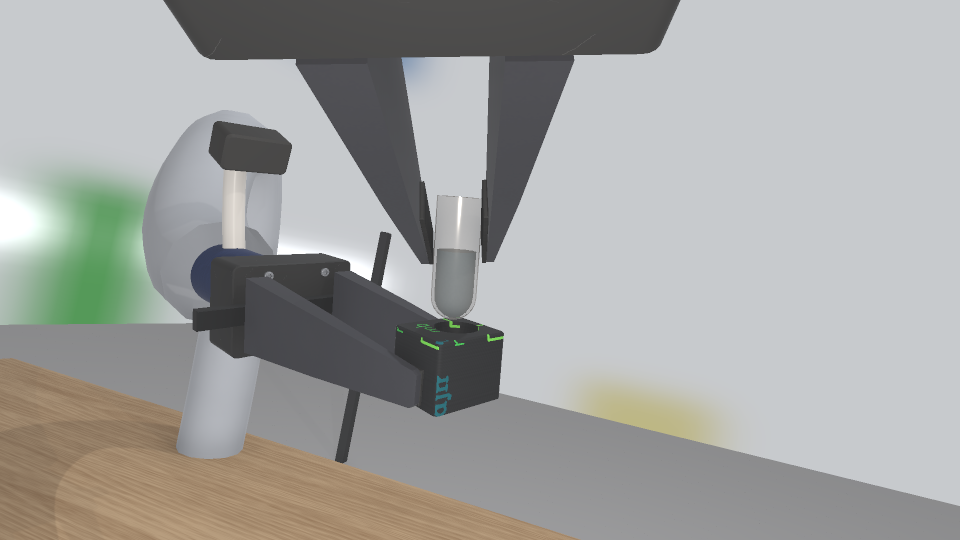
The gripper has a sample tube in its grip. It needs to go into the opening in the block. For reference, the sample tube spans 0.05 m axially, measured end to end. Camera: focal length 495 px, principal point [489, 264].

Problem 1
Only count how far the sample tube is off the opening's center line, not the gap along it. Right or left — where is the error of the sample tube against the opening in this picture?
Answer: Left
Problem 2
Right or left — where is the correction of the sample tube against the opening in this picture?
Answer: Right
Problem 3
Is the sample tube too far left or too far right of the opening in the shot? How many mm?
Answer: Left, 2.0 mm
